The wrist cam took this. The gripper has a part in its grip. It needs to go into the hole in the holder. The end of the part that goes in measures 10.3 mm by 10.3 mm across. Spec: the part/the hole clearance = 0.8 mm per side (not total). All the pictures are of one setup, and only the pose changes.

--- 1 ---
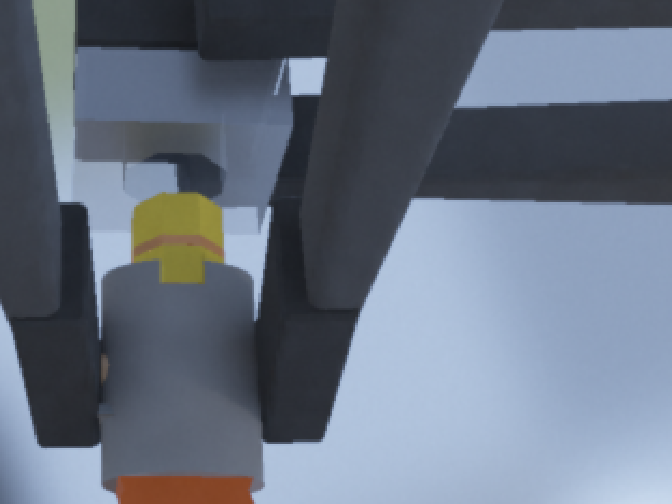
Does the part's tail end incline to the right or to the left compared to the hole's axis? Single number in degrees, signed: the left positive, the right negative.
0.0
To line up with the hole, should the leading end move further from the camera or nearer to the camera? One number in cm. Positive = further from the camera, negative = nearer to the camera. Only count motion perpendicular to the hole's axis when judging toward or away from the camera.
0.00
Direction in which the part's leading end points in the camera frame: [0.00, -0.93, 0.38]

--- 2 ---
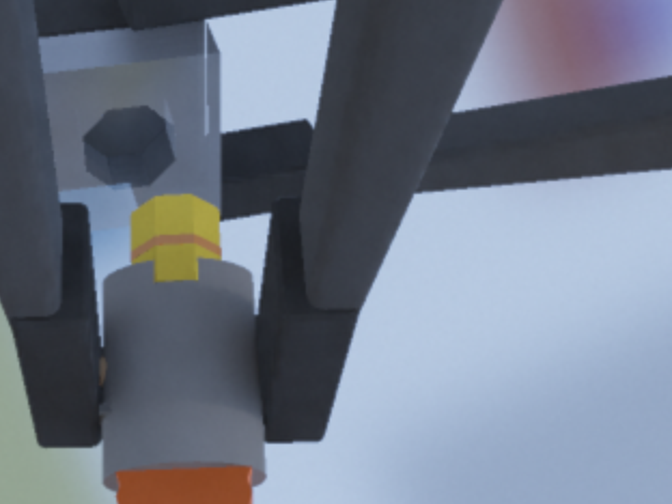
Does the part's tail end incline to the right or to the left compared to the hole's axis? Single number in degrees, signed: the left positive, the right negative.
11.5
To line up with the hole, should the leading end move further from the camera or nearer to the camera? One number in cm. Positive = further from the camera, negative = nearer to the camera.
0.04
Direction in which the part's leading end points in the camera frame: [-0.01, -0.90, 0.44]

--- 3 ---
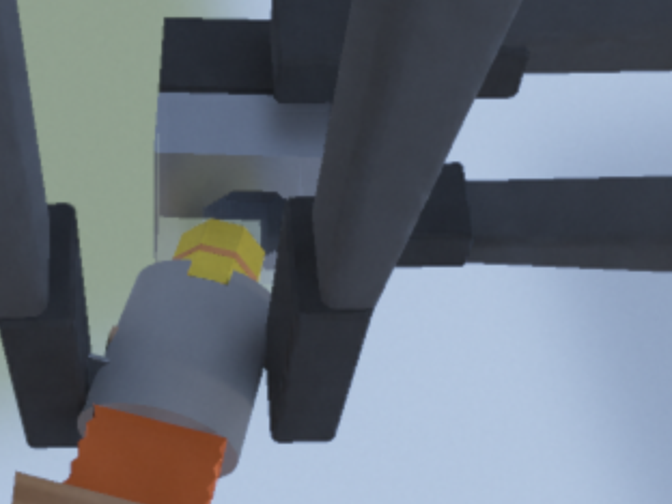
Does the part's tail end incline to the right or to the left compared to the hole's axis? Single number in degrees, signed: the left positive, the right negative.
10.3
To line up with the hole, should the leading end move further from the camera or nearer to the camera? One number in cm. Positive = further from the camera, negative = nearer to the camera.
-0.21
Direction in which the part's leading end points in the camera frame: [0.26, -0.67, 0.69]

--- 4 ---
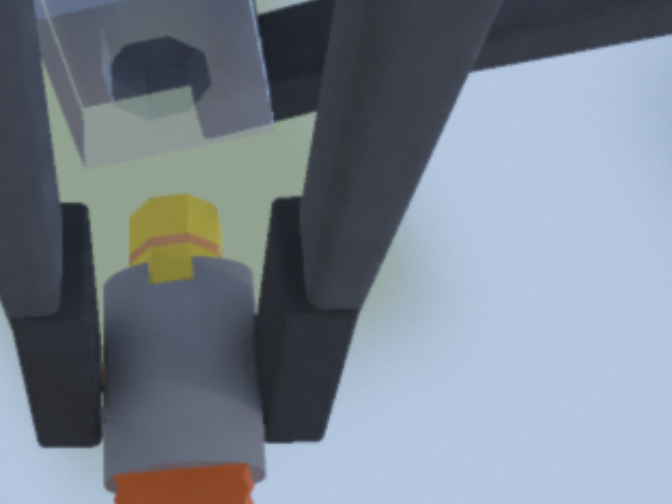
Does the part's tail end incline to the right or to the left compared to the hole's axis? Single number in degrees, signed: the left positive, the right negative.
2.2
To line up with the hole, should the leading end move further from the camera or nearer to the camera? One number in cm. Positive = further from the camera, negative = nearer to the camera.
-1.14
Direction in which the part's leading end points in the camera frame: [-0.01, -0.90, 0.44]

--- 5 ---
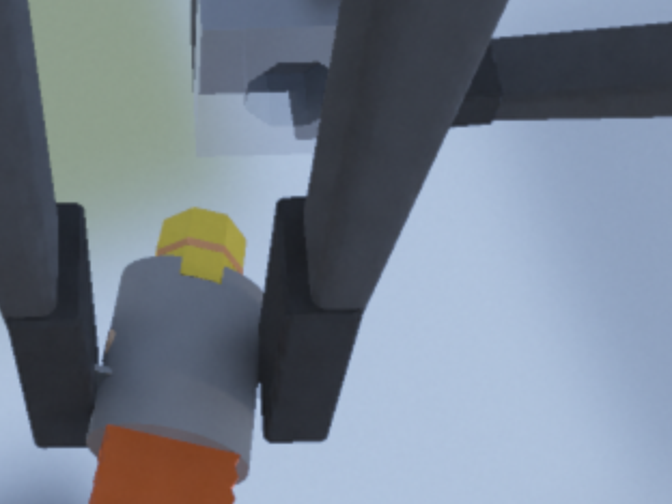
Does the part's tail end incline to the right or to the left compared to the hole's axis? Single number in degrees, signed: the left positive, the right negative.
7.3
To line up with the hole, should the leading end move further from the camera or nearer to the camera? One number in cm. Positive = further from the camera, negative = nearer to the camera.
-0.27
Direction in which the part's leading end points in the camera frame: [0.15, -0.77, 0.62]

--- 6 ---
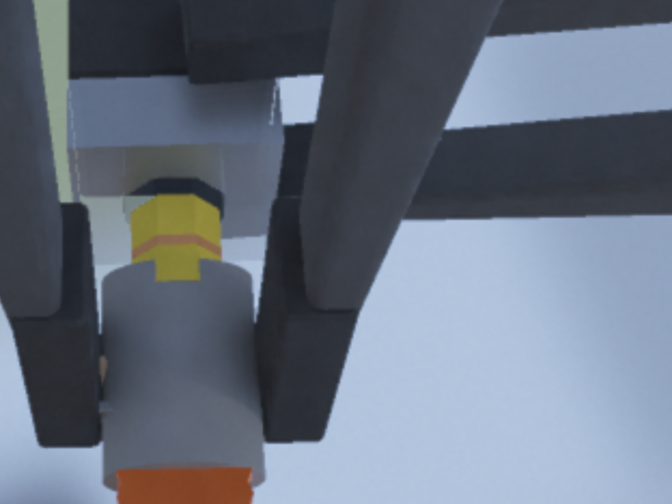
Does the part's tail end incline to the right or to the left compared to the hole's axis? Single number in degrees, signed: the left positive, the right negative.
0.0
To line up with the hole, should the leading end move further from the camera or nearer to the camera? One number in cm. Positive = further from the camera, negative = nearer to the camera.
0.00
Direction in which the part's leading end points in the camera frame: [-0.01, -0.90, 0.44]

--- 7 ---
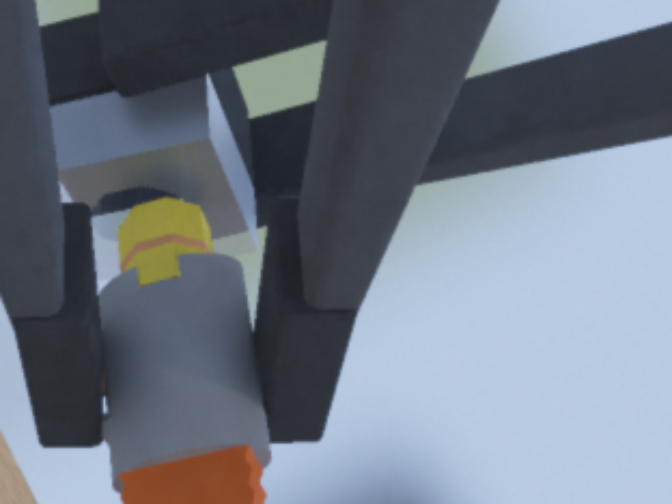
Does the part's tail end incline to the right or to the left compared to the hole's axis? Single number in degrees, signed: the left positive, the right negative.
-3.8
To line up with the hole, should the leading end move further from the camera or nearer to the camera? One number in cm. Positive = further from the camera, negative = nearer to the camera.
0.16
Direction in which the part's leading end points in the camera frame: [-0.07, -0.85, 0.52]

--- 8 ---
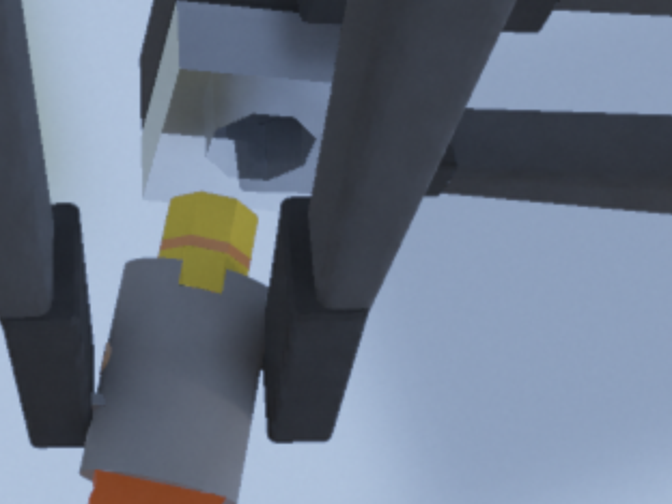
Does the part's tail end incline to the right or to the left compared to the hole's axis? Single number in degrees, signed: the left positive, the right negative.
13.0
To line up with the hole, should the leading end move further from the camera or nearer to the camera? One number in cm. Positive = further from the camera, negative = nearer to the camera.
-0.18
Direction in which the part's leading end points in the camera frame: [0.20, -0.94, 0.29]
